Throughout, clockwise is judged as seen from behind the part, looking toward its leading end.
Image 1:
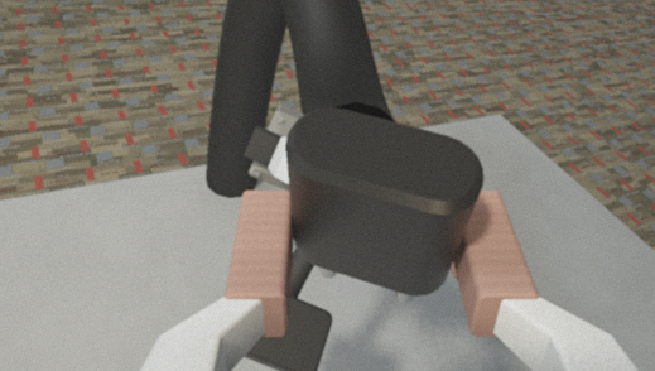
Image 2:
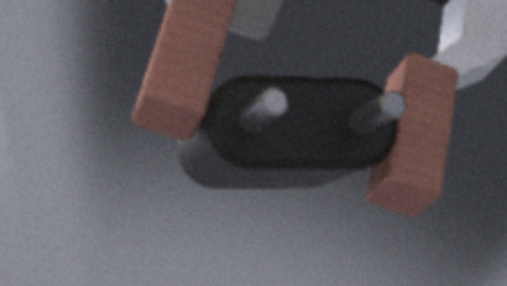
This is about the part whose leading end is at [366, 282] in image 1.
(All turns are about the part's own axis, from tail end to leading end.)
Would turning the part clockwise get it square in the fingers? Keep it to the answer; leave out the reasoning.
no
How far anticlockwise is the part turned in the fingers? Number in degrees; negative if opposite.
-18
